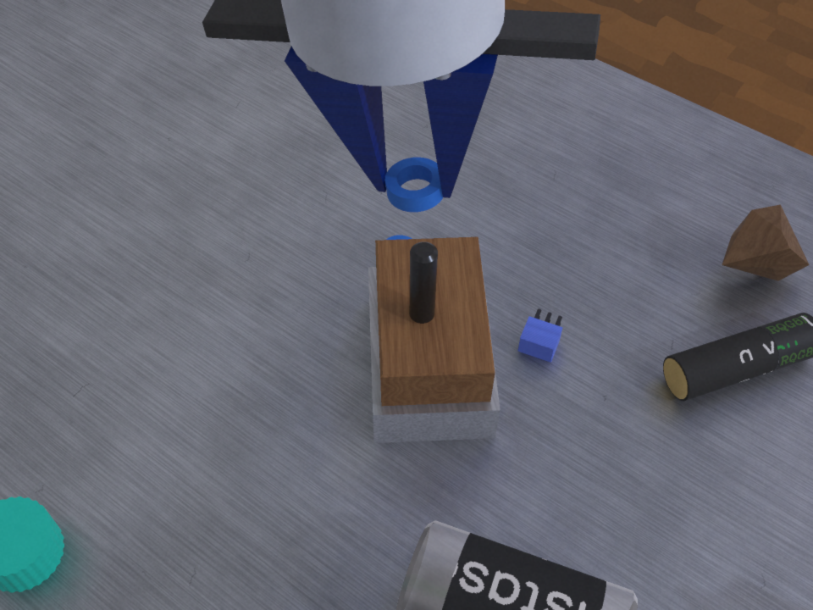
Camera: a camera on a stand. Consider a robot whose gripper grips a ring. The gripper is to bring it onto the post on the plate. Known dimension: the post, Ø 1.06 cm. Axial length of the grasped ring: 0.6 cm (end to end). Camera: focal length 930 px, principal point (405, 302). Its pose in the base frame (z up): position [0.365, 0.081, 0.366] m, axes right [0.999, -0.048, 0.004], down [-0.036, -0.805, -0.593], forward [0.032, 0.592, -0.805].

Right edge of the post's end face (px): (433, 249)
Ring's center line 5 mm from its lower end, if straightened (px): (416, 181)
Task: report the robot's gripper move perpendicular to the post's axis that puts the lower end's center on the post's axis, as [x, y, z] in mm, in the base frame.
[4.2, 11.4, 0.0]
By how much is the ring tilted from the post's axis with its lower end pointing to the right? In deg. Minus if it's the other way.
5
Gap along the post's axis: 44.0 mm
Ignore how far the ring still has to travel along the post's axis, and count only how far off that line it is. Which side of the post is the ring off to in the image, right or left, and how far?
Left, 3.3 mm
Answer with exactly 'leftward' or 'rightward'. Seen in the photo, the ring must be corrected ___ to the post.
rightward
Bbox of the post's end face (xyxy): [414, 242, 433, 257]
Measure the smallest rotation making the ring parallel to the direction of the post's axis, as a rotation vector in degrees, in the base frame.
[3, 5, 0]
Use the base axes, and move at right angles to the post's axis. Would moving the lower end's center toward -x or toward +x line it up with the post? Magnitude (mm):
+x, 4.2 mm
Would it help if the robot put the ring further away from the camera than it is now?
Yes
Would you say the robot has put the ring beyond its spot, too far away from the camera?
No
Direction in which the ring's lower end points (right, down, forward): [0.09, 0.62, 0.78]
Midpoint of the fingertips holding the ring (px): (415, 191)
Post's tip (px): (424, 249)
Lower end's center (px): (416, 191)
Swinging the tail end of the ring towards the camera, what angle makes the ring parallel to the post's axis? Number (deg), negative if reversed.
2
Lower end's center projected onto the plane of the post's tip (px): (414, 273)
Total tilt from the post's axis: 6°
